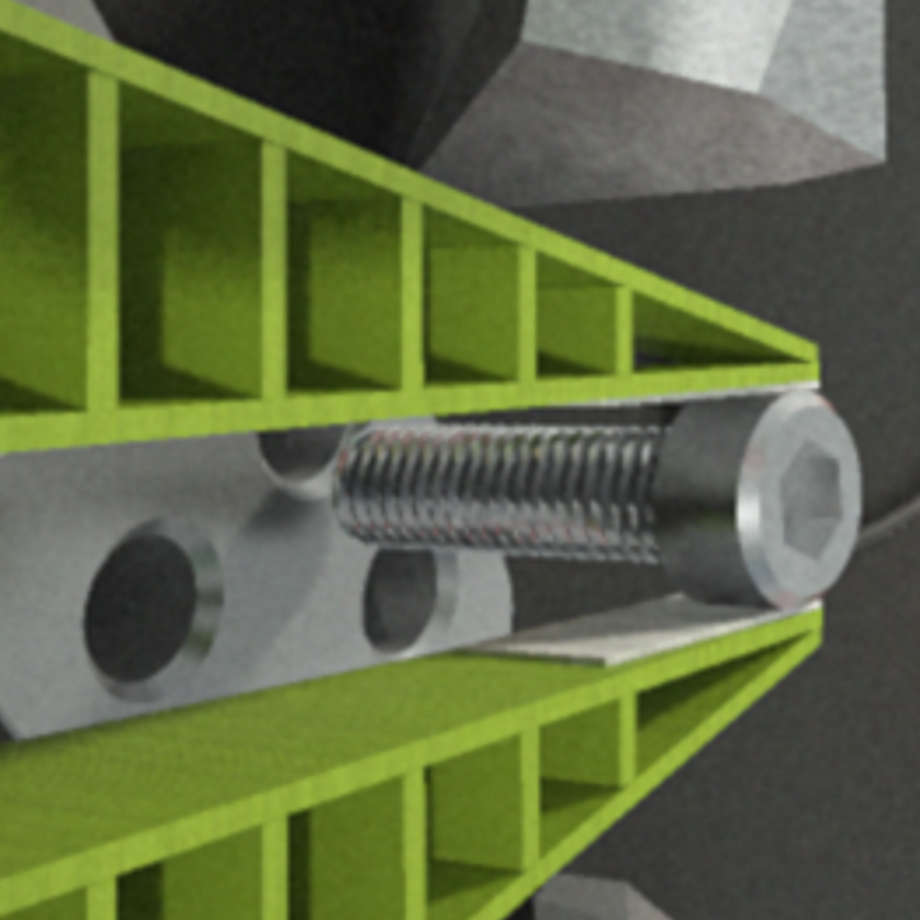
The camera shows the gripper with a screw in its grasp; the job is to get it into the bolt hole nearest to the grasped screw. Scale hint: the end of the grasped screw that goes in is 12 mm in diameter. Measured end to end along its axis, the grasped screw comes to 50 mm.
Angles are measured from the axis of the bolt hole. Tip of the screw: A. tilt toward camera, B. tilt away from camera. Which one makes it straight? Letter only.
A
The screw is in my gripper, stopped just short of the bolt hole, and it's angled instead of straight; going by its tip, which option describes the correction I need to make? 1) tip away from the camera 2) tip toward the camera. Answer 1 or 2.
2
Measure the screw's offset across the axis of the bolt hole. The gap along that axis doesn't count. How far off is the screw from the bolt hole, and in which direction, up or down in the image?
6.1 mm down
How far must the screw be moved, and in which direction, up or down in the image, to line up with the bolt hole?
6.1 mm up
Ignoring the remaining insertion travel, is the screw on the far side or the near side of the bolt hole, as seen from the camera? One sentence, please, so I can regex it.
It is on the far side.
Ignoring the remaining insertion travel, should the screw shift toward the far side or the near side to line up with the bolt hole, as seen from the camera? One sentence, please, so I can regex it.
It should shift toward the near side.
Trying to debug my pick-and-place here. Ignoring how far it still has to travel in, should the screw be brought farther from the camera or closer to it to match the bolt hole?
Closer
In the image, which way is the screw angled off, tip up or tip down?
Tip down
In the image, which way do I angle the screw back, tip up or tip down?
Tip up
